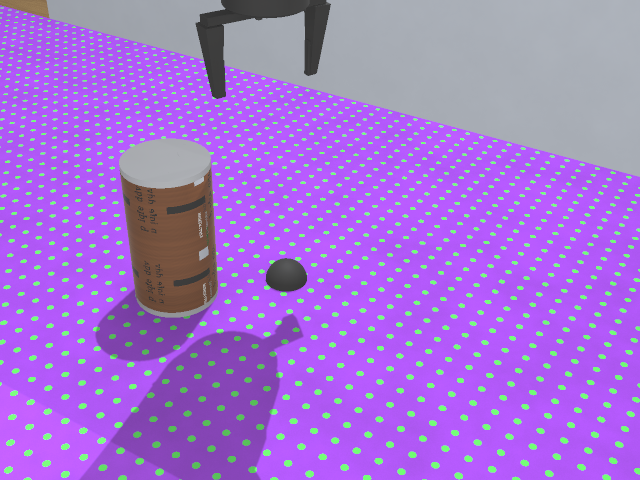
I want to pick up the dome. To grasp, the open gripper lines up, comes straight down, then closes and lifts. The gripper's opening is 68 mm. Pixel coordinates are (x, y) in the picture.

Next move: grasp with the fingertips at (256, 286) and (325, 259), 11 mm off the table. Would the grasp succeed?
No
